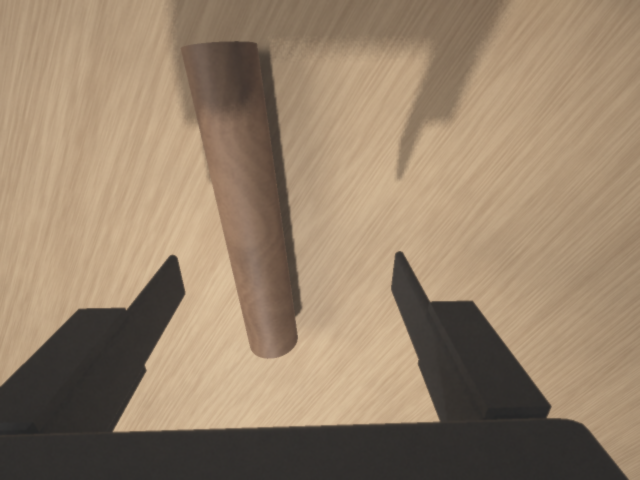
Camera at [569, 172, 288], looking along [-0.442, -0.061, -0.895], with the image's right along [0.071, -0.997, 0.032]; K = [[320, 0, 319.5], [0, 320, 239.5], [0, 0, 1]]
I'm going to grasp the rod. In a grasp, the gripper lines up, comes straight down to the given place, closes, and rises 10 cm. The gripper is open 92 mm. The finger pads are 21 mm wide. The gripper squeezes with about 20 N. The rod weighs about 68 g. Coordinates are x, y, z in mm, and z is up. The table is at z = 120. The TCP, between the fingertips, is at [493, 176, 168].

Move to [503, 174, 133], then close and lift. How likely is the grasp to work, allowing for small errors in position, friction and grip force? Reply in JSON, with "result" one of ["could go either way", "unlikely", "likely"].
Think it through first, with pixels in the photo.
Open fingertips: [209, 220] and [384, 218]
Their height above the table: 13 mm
Way in: clear.
The fingers overlap it by 18 mm from their tips.
Width at the pads: 29 mm
Once gripped, the pads press on it head-on.
Weight: about 68 g
Center of mass: [252, 224], 2 mm horizontally from the middle of where it's gripped
The pads can hold that.
Answer: {"result": "likely"}
